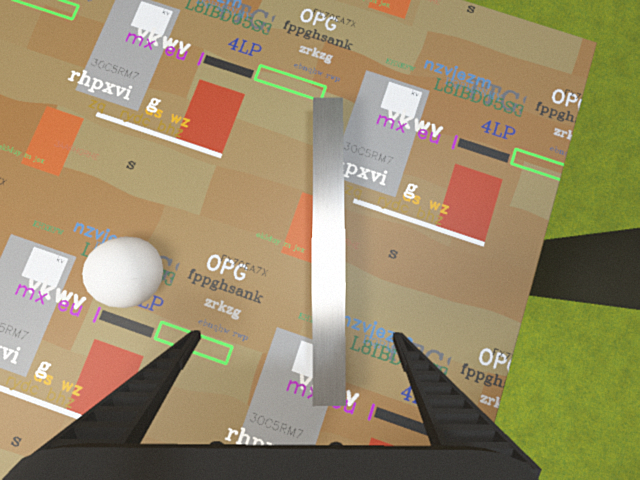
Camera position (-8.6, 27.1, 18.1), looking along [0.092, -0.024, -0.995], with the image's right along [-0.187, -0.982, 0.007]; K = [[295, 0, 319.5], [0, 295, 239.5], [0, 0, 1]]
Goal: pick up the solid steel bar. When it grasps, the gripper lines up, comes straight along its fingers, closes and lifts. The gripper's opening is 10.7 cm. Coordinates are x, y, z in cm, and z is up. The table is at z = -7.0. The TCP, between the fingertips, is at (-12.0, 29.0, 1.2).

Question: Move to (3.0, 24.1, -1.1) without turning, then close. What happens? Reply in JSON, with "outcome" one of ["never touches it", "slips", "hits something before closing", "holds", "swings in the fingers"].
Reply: {"outcome": "never touches it"}

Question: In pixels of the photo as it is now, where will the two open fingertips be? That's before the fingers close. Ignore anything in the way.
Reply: (251, 92) and (407, 94)

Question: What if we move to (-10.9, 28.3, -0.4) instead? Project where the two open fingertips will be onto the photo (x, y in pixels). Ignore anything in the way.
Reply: (218, 308) and (392, 310)

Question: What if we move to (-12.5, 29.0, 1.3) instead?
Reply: (201, 342) and (394, 344)
